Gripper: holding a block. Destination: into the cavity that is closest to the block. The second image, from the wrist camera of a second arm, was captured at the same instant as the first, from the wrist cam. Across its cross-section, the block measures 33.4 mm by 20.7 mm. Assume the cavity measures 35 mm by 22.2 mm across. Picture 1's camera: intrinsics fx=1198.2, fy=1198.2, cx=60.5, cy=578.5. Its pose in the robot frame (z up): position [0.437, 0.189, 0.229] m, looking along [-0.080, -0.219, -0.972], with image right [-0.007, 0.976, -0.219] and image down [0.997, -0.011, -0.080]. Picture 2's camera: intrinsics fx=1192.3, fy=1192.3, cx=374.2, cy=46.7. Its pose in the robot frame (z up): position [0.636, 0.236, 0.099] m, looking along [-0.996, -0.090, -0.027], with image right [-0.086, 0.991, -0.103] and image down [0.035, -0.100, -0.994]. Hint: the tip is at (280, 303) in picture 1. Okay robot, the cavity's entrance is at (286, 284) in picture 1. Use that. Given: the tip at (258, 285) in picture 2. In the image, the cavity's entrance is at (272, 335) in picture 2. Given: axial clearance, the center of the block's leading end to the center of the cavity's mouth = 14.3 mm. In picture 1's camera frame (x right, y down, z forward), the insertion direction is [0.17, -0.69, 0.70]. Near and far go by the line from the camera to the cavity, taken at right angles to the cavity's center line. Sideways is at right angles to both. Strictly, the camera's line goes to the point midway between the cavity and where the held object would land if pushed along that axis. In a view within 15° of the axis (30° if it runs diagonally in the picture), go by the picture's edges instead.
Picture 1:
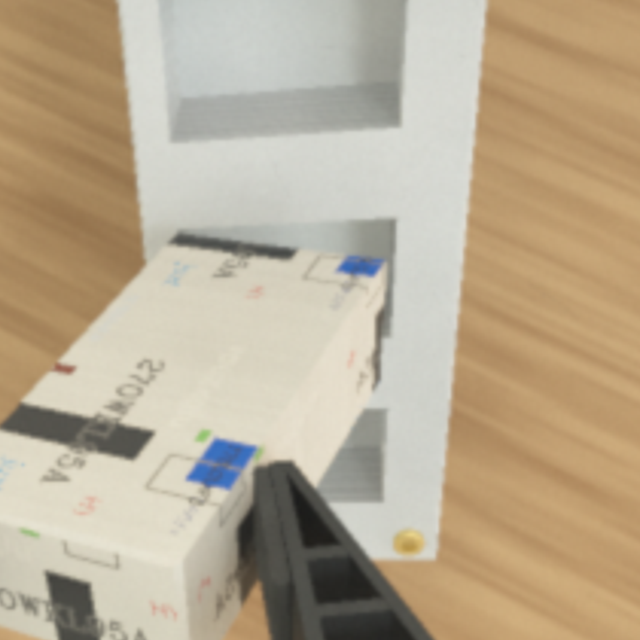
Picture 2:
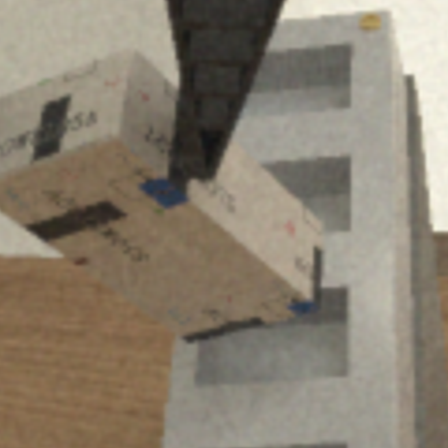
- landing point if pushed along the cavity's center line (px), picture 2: (272, 315)
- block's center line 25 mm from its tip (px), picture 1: (214, 391)
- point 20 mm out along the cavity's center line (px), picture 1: (281, 350)

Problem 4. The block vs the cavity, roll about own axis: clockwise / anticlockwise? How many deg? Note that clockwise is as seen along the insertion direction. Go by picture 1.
0°
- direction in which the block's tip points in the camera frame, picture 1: [0.49, -0.64, 0.59]

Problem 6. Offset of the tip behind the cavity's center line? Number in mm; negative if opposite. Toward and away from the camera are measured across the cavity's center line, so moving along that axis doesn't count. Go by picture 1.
-5

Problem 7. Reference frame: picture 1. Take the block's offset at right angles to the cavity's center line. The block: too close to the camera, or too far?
Too close

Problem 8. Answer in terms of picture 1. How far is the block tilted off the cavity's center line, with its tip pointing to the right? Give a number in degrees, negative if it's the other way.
20

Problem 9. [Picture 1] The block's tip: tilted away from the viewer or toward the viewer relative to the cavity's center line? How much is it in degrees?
1° toward
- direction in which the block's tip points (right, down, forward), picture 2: [0.47, 0.57, 0.67]
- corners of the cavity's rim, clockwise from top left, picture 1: (177, 229), (397, 217), (391, 338), (187, 344)
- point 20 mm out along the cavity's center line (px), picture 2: (252, 293)
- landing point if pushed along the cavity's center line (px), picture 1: (283, 258)

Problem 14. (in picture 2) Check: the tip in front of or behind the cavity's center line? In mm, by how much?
5 mm behind

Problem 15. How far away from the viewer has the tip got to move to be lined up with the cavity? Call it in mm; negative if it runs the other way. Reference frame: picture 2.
-5
